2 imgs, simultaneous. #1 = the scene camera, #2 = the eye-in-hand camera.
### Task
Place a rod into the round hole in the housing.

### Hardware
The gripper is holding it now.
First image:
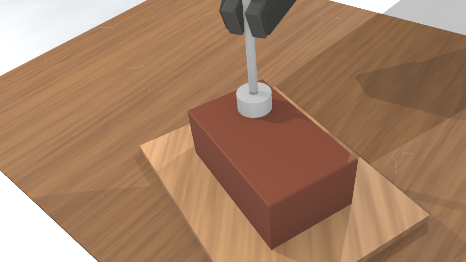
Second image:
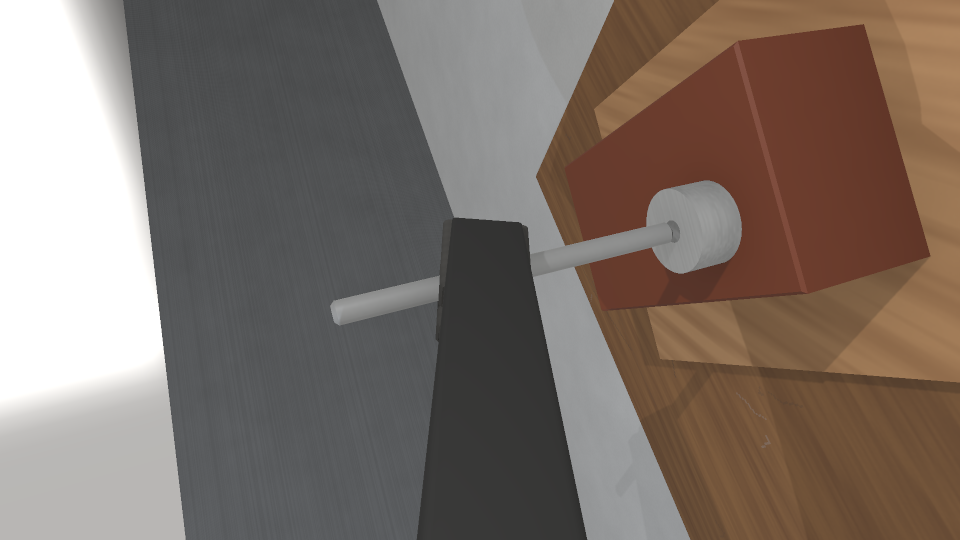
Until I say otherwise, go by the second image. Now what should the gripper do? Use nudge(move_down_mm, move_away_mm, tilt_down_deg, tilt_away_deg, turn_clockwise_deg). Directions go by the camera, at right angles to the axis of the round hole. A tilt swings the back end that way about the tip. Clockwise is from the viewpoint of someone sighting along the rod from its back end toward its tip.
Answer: nudge(0.1, 0.1, 0, 0, 0)
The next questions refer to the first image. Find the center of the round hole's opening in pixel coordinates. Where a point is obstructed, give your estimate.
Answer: [253, 92]
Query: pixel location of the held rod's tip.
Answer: [253, 90]
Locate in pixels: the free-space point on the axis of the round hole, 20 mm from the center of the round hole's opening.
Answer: [251, 57]
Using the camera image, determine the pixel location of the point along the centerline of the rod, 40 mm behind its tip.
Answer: [248, 16]
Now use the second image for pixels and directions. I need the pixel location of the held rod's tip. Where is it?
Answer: [668, 232]
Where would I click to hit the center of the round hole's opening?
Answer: [672, 231]
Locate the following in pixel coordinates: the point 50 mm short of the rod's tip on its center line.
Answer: [432, 289]
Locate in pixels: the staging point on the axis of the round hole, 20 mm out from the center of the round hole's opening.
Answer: [586, 252]
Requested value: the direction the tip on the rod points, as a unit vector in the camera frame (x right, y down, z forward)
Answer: [0.93, -0.23, 0.27]
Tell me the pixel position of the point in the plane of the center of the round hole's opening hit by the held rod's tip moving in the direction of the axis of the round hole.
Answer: [672, 231]
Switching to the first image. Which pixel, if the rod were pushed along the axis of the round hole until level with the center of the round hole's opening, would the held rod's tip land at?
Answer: [253, 92]
